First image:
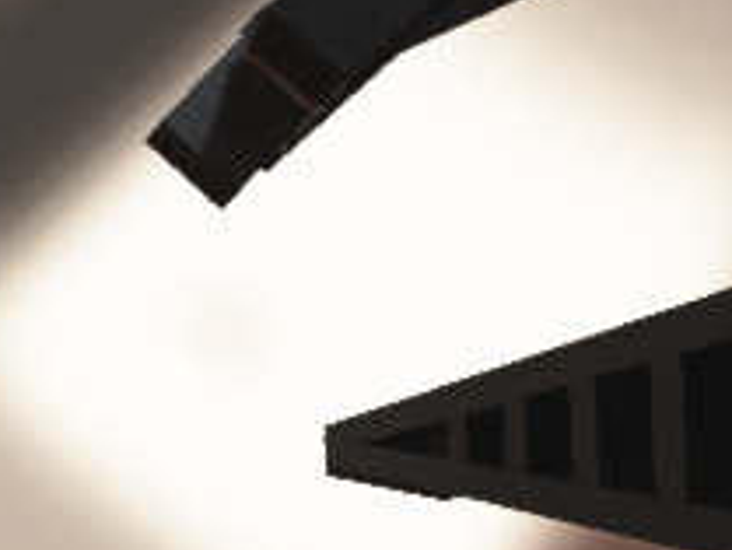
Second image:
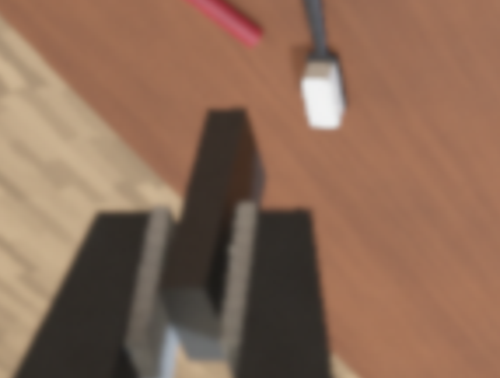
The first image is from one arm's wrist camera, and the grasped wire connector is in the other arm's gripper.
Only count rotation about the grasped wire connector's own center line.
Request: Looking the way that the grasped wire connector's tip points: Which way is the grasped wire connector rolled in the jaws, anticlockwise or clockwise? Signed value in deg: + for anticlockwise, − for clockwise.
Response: 4.7
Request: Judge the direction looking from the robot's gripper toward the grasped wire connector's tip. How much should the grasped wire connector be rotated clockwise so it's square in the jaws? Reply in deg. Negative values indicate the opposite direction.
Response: 4.7
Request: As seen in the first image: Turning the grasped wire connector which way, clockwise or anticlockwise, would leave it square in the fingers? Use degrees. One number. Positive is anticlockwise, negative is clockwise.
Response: 4.7
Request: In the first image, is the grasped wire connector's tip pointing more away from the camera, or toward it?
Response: toward
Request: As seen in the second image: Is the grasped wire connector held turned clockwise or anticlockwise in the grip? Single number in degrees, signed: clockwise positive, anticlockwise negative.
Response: -4.7
